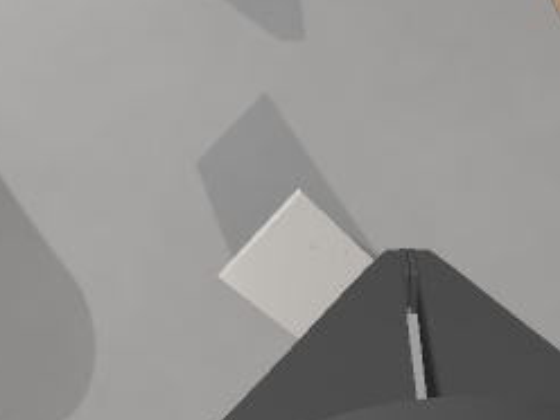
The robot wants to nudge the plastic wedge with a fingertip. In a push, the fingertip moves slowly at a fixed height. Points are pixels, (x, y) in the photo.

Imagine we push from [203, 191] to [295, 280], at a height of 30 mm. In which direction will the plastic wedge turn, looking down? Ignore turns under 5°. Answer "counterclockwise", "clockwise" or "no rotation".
counterclockwise
